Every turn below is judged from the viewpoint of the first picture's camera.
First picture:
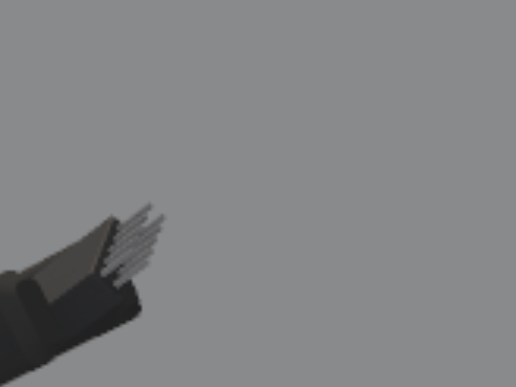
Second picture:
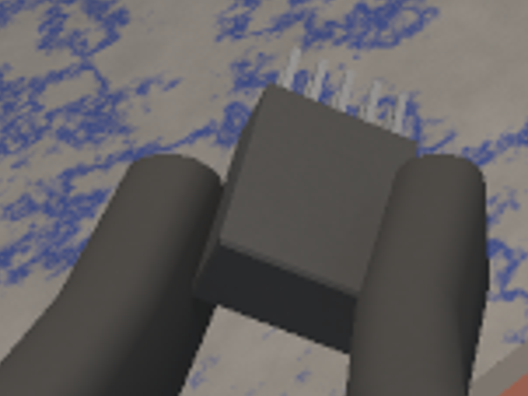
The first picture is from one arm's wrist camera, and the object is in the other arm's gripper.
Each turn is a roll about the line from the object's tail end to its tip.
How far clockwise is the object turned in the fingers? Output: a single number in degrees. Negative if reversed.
-29

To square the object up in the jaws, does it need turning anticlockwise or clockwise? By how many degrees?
clockwise, 29°

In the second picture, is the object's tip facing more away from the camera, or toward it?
away
